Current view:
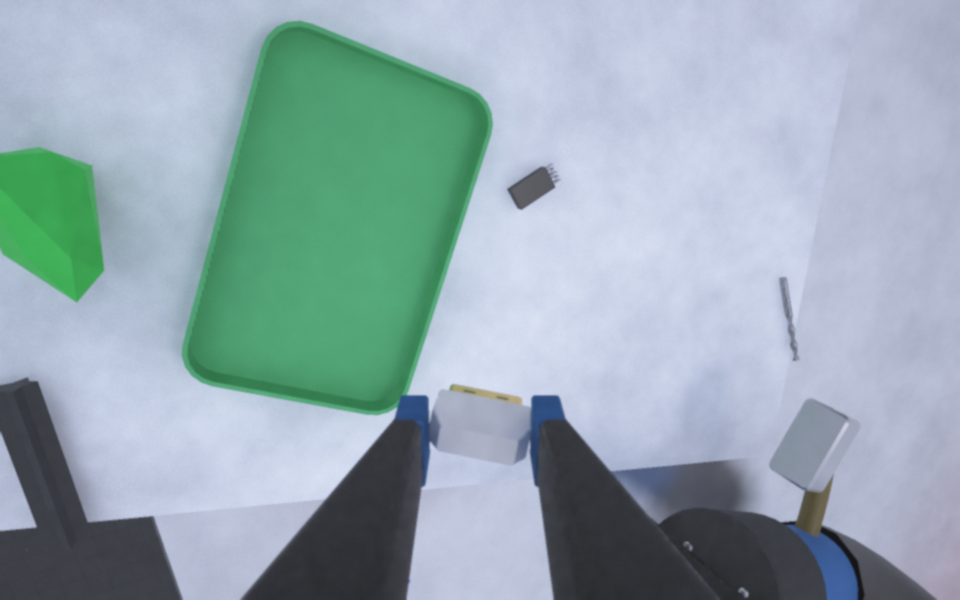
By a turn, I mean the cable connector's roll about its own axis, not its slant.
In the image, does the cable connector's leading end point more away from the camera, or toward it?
away

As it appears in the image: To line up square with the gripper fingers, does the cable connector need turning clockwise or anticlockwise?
anticlockwise

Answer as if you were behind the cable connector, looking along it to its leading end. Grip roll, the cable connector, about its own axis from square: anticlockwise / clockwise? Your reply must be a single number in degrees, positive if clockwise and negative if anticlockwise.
10
